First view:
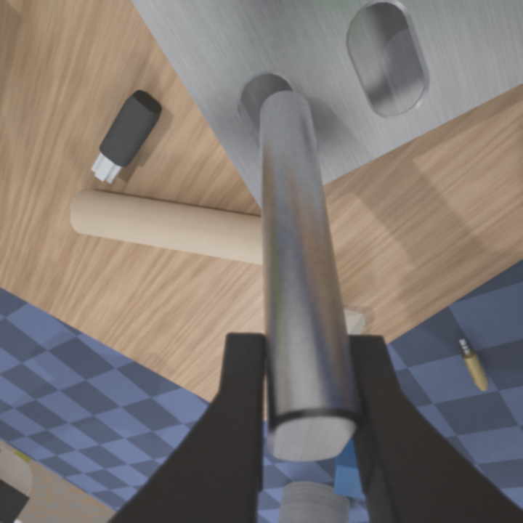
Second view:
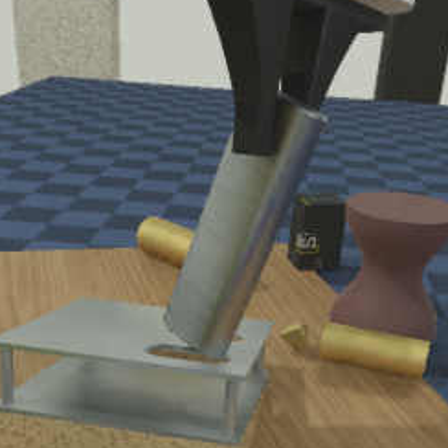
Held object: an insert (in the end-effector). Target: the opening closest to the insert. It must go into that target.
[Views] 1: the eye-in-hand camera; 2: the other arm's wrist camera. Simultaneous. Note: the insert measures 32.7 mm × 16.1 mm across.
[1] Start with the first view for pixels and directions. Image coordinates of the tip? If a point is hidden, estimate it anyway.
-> (283, 134)
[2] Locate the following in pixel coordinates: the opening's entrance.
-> (279, 125)
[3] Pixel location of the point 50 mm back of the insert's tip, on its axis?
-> (293, 248)
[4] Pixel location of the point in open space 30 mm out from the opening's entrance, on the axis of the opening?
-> (282, 151)
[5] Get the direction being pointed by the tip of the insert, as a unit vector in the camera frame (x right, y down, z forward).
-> [-0.02, -0.79, 0.62]
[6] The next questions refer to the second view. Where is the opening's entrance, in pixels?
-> (188, 353)
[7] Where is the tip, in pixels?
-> (193, 338)
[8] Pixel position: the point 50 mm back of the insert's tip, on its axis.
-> (238, 226)
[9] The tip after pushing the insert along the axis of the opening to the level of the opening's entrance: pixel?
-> (192, 353)
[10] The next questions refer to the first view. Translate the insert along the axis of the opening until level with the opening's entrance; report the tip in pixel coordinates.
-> (282, 129)
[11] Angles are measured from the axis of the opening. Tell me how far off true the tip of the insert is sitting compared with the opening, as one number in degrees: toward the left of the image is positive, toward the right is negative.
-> 2°
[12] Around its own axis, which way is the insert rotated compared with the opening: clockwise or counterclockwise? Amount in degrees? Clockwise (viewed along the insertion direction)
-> clockwise, 30°
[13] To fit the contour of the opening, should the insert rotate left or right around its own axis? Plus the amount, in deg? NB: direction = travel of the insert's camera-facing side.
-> left, 30°
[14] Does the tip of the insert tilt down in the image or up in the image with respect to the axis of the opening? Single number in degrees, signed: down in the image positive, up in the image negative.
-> -20
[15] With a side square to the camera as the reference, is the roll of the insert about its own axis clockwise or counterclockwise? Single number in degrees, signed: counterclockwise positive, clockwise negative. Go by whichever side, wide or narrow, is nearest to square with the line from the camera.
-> -7
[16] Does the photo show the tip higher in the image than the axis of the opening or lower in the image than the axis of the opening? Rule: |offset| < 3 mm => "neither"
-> neither
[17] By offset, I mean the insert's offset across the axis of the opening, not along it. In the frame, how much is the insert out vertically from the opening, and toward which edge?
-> 1.3 mm, toward the bottom edge
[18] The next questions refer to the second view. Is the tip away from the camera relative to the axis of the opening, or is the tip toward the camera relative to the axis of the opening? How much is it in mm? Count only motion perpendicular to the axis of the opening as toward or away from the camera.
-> away, 0.1 mm
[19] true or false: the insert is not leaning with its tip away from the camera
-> false
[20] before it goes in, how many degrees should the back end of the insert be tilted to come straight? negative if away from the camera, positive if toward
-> -12°
